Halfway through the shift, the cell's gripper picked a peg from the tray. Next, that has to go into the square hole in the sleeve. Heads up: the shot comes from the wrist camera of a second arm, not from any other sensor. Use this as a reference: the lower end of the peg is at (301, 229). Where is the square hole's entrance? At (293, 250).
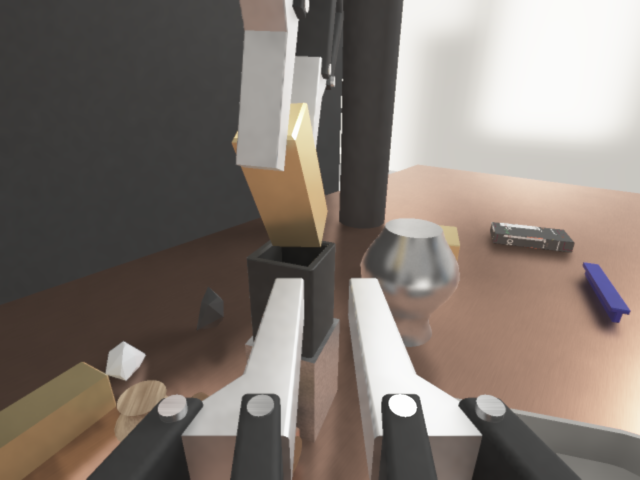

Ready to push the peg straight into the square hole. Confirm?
No. Swing the peg's upper end 10.7° right and 26.2° away from the camera, pivoting on its tip. Roll it 10.3° clockwise, as seen from its upper end. Shift the peg 4.1 mm left and 7.3 mm toward the camera. Then slide it straight in.

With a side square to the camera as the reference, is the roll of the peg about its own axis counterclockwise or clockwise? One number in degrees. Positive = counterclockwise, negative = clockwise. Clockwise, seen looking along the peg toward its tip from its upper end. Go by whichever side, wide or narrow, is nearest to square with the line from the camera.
-22.4

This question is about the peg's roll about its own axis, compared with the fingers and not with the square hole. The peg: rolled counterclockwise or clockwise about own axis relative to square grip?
Clockwise

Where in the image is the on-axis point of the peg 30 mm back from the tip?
(287, 181)

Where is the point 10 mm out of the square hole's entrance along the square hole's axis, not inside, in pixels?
(292, 230)

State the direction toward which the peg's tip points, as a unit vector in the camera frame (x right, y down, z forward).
[0.15, 0.64, 0.75]

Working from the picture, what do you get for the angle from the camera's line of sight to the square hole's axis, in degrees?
65.8°

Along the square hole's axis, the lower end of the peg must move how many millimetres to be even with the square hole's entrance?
7.3 mm

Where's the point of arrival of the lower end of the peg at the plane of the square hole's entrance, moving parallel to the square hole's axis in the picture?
(301, 243)

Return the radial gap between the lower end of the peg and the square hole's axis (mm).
8.4 mm
